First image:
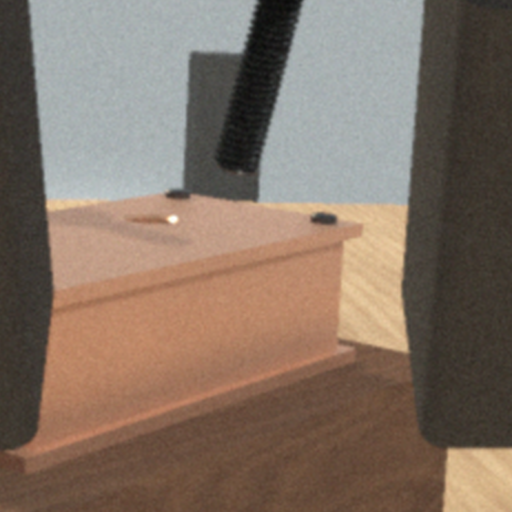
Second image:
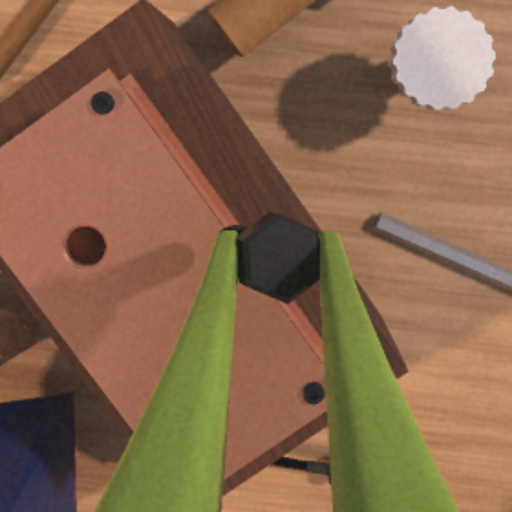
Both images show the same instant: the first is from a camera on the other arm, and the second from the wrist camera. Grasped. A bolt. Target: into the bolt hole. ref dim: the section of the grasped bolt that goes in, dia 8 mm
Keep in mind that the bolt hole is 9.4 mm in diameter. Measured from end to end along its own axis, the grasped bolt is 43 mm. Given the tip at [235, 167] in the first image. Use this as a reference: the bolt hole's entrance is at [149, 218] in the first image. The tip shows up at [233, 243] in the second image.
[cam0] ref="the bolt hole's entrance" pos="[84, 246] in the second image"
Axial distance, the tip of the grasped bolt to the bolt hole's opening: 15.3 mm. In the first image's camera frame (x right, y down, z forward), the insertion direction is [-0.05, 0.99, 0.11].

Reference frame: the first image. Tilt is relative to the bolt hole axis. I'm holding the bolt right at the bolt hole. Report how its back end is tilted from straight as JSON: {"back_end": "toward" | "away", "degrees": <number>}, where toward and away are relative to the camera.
{"back_end": "toward", "degrees": 11}
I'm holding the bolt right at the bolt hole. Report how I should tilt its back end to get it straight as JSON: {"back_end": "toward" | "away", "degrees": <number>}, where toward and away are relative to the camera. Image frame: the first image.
{"back_end": "away", "degrees": 11}
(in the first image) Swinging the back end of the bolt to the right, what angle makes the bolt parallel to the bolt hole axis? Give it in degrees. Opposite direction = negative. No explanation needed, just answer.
-11
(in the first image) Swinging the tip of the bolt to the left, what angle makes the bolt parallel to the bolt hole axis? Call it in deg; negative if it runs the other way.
-11
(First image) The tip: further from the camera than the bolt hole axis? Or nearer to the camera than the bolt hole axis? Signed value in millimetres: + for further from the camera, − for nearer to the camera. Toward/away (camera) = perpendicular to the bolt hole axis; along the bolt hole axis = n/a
-32.4
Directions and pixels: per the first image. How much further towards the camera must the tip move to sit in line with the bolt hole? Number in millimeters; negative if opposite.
-32.4
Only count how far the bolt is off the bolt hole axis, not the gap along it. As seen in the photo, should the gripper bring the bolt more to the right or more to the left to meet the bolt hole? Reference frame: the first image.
It should bring it more to the left.
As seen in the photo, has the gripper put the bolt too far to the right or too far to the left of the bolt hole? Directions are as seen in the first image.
It has put it too far to the right.
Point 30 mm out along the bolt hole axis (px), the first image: [157, 59]
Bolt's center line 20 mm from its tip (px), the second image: [253, 249]
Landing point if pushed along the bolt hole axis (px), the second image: [237, 231]
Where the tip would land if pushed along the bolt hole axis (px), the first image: [230, 256]
